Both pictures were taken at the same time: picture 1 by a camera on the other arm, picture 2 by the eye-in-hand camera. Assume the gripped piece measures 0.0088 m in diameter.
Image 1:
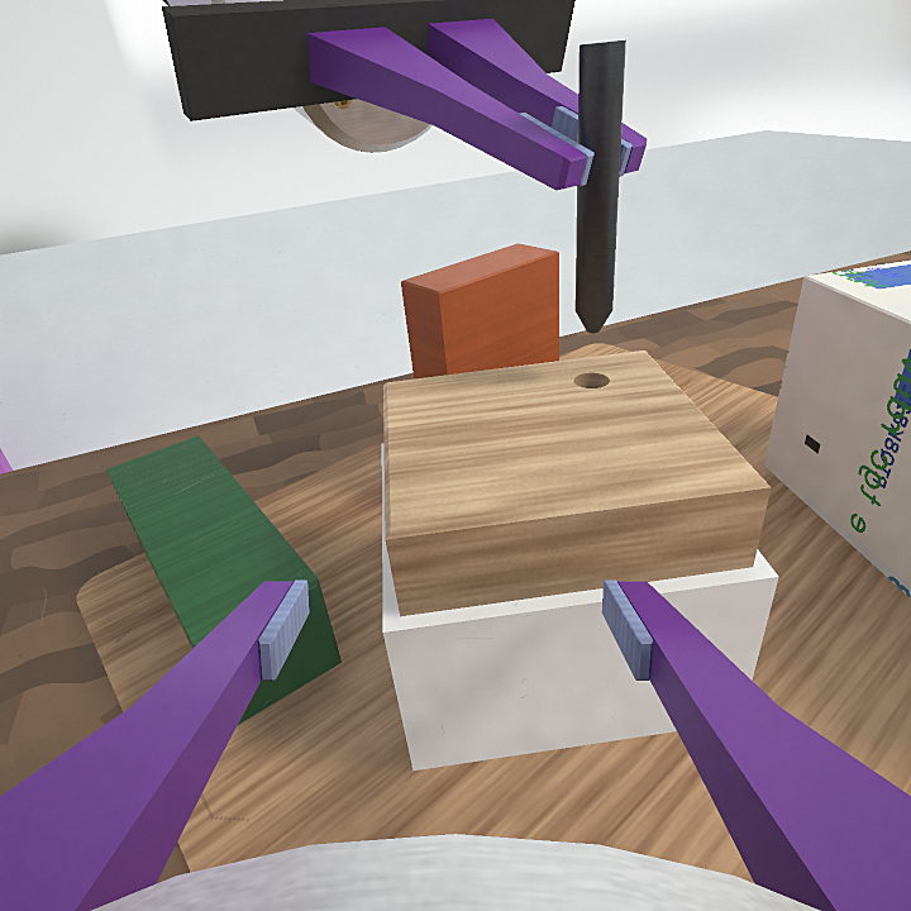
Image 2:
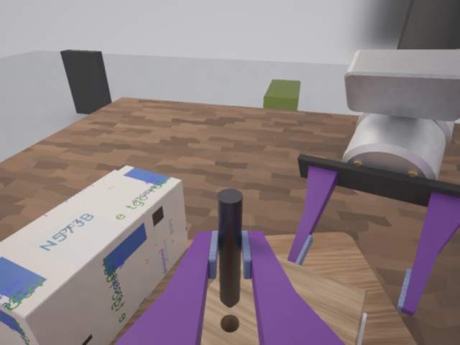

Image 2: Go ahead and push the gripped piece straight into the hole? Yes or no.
Yes. It's lined up and straight, so slide it straight in.
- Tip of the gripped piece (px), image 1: (593, 330)
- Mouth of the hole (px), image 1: (591, 380)
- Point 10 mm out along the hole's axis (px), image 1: (592, 343)
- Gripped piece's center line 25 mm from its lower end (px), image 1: (596, 223)
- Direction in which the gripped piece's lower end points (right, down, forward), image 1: [0.09, 0.84, 0.54]
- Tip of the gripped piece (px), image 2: (229, 304)
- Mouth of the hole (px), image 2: (229, 323)
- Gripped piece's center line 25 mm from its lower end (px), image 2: (229, 264)
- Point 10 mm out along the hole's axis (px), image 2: (229, 309)
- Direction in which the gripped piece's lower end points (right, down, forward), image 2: [0.00, 0.86, 0.51]
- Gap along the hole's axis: 13.3 mm
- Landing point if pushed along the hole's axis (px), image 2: (229, 323)
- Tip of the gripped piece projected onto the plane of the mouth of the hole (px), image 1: (591, 380)
